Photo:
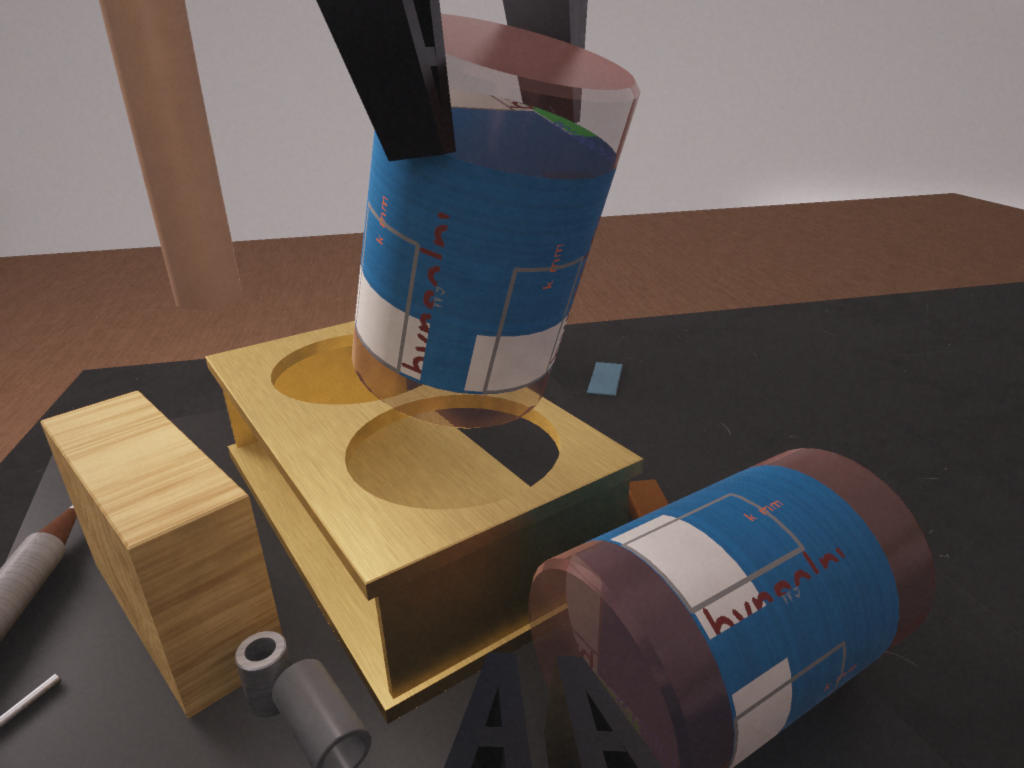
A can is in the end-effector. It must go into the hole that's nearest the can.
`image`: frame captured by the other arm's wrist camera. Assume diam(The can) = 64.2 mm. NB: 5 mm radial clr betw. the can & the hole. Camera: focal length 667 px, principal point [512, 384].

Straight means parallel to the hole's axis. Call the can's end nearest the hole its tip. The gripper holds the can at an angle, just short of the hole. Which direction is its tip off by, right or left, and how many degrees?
Left, 13 degrees
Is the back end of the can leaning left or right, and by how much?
Right, 13°
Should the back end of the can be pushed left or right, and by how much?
Left, 13°
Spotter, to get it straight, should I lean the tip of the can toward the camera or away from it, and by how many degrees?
Toward the camera, 12°
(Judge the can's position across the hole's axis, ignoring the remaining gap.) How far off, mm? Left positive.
-0.6 mm
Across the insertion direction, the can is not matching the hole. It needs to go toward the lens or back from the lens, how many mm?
Toward the lens, 2.2 mm.
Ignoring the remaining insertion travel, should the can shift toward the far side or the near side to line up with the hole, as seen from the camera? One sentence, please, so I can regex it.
It should shift toward the near side.
